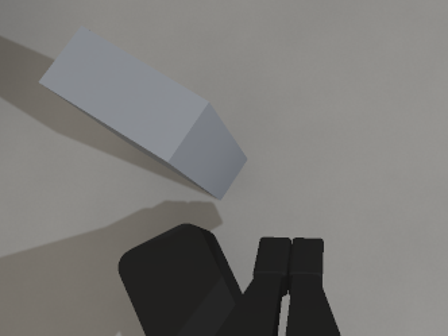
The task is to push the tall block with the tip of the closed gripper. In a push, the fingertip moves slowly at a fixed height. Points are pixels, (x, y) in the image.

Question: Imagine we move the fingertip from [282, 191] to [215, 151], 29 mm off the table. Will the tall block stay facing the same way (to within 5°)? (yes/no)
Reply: yes
